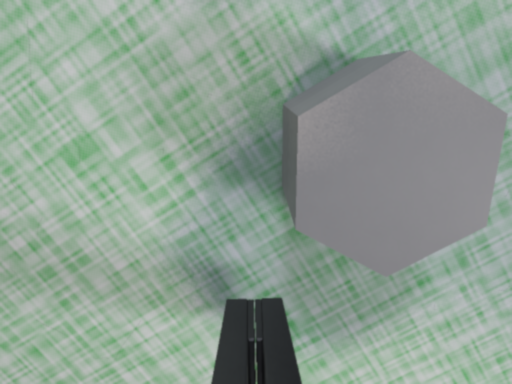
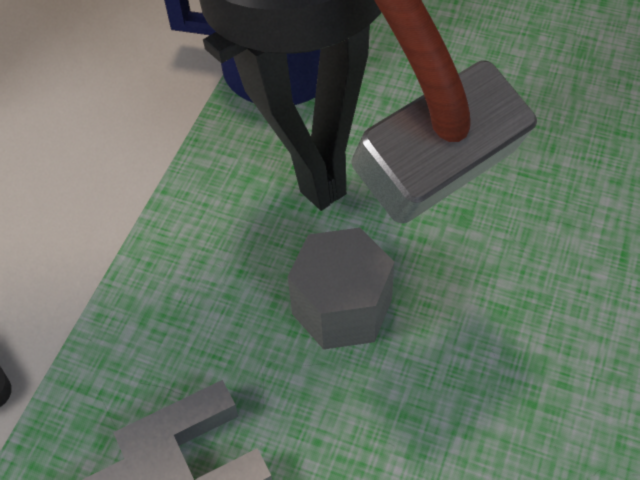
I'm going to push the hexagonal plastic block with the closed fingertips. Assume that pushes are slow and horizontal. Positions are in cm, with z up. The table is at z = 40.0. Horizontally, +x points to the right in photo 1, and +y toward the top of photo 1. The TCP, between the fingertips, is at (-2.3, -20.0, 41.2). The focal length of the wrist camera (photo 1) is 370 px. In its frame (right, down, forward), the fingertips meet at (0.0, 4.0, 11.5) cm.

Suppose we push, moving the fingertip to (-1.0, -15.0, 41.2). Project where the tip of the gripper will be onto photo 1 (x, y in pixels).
(301, 166)

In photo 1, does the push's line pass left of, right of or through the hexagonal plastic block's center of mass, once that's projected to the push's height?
Left of it

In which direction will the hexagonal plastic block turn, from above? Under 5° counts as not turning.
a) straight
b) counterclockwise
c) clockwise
c
